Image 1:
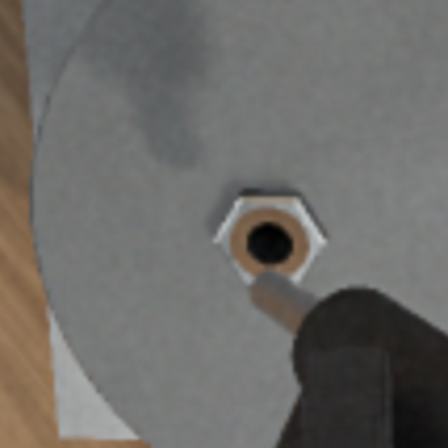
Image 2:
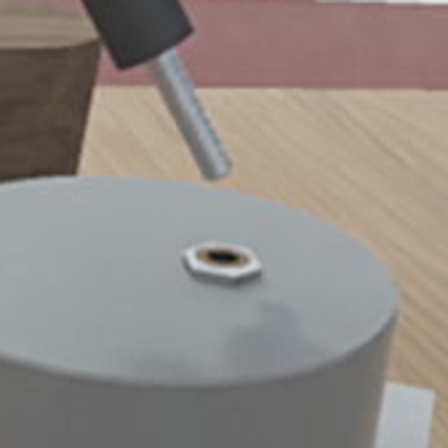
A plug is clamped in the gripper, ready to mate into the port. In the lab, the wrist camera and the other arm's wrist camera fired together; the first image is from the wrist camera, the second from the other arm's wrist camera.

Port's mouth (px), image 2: (222, 257)
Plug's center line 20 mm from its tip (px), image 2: (148, 35)
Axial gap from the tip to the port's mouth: 11.1 mm
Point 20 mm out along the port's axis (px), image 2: (239, 108)
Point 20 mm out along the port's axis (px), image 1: (236, 338)
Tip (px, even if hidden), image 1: (267, 289)
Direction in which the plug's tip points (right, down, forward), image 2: [0.45, 0.84, 0.30]
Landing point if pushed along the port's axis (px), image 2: (211, 256)
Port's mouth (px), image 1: (269, 243)
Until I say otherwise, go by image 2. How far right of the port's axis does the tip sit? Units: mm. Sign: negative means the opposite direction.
-1.5
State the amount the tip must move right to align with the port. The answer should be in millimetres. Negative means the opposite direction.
+1.5
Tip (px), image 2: (220, 176)
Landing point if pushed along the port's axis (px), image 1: (283, 238)
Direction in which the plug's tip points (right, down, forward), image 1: [-0.48, -0.28, 0.83]
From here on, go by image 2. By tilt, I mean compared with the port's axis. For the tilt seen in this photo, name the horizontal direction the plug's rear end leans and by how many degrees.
Left, 32°
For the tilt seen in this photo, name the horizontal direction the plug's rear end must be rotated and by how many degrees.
Right, 32°
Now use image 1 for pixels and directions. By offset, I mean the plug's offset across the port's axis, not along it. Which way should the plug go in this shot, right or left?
It should go left.
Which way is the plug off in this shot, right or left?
It's off to the right.
